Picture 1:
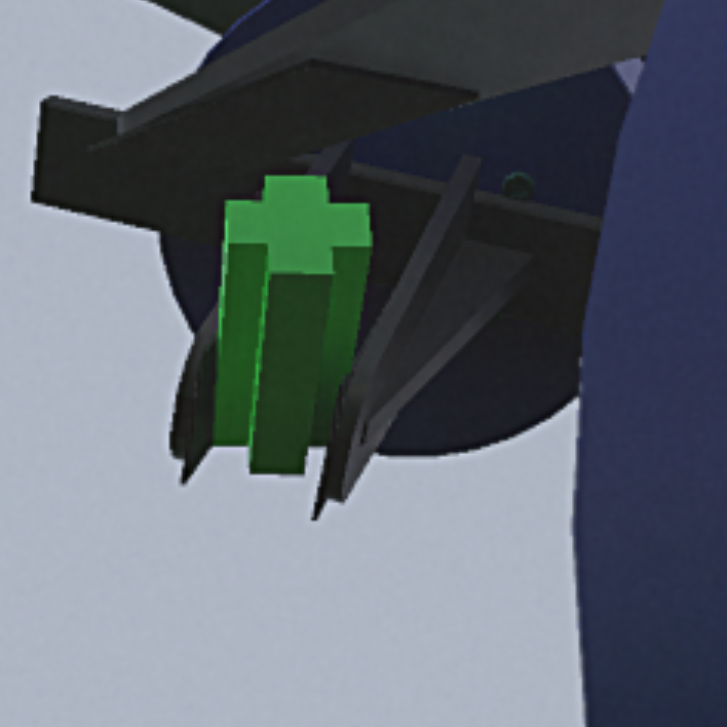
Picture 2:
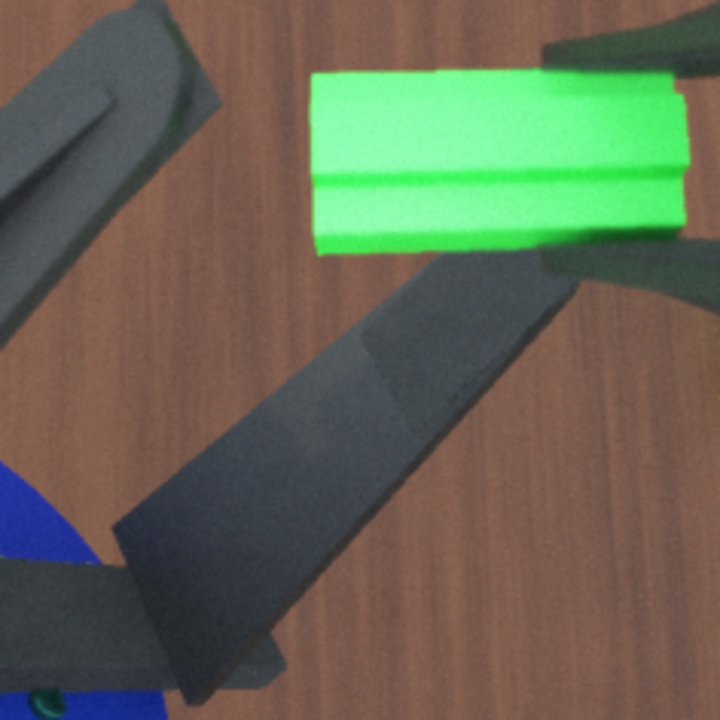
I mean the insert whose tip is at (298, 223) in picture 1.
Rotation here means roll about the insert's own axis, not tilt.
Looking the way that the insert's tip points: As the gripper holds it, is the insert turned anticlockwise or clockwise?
clockwise
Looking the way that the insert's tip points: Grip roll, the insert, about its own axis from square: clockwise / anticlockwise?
clockwise
